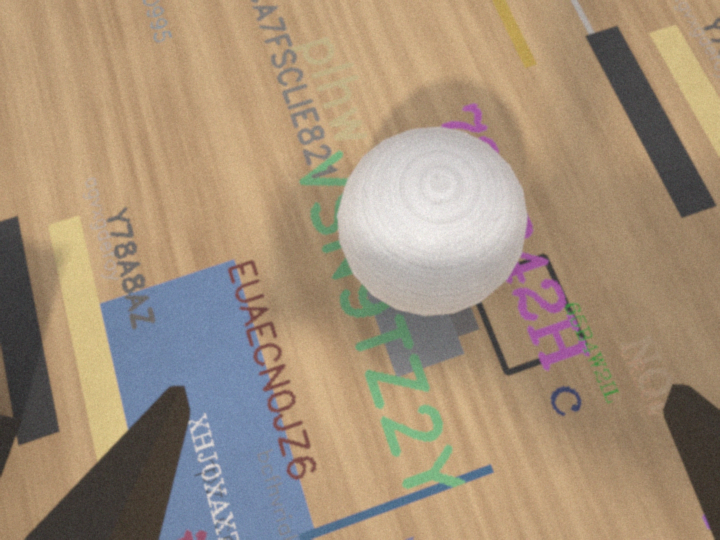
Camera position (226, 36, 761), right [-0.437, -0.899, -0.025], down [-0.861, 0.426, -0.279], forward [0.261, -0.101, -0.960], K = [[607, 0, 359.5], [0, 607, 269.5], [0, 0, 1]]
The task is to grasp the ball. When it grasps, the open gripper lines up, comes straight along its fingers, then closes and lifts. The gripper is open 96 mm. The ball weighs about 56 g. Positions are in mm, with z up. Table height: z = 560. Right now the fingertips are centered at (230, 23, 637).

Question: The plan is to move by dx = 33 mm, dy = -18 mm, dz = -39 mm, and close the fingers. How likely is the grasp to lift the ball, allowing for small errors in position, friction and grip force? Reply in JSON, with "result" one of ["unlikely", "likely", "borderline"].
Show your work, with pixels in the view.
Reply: Open fingertips: (245, 271) and (589, 268)
Their height above the table: 38 mm
Way in: clear.
The fingers overlap it by 8 mm from their tips.
They meet a corner or a slope.
That's too steep for friction to hold.
Answer: {"result": "unlikely"}

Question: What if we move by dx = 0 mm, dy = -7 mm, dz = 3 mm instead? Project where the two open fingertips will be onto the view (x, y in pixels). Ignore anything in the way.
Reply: (215, 381) and (703, 380)
